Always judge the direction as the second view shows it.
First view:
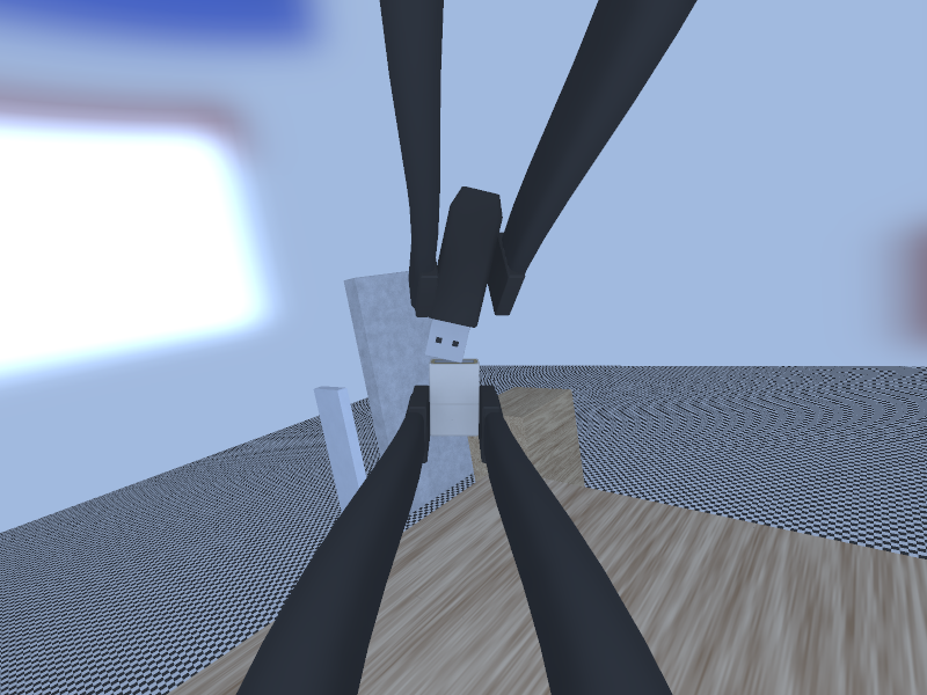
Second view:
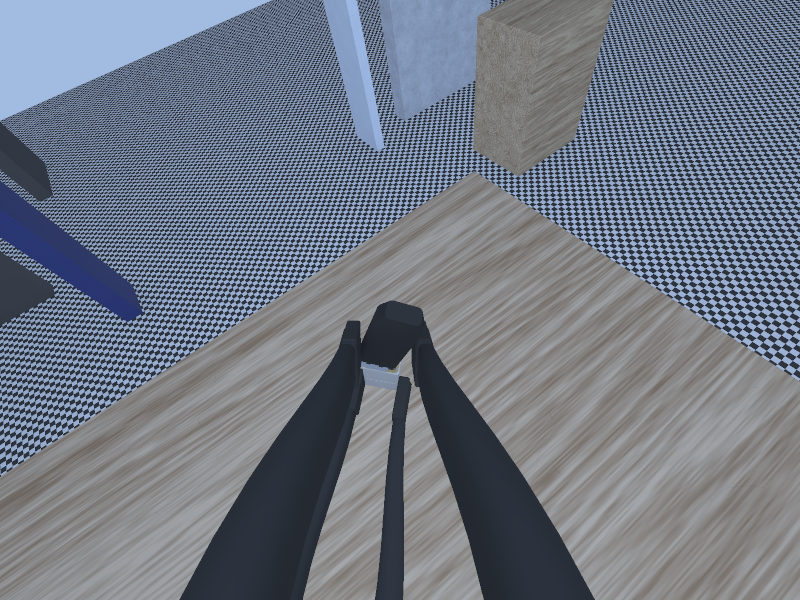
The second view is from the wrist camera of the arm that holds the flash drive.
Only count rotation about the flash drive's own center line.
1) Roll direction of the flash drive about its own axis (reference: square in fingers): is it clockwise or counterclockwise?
clockwise
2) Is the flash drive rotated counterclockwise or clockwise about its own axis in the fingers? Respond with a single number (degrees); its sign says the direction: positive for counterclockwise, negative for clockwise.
-10.6
